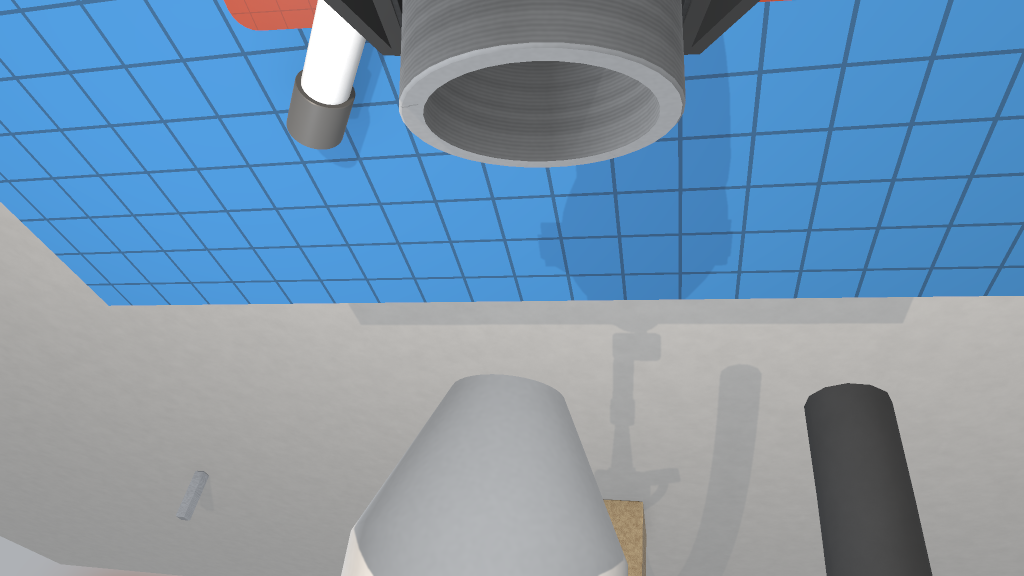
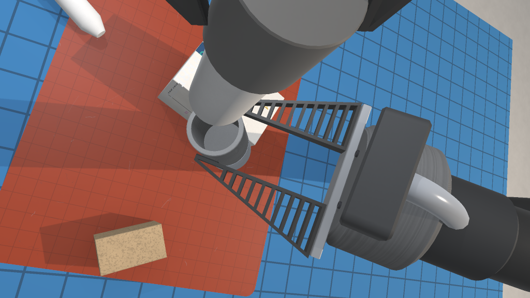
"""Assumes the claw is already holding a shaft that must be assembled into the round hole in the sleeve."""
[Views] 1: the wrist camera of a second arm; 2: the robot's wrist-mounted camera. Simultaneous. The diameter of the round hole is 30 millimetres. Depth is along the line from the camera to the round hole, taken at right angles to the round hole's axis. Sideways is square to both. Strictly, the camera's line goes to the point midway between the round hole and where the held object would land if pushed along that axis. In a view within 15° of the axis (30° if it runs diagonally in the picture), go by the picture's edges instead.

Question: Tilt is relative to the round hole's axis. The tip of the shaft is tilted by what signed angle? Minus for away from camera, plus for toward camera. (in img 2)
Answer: -12°

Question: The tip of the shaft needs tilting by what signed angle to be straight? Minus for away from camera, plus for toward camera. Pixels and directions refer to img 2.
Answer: +12°

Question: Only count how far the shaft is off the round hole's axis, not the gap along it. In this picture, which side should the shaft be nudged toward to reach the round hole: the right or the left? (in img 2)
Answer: It should be nudged toward the left.

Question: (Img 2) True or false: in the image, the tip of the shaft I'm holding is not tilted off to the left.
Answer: False

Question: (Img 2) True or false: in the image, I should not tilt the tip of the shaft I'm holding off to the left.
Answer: True
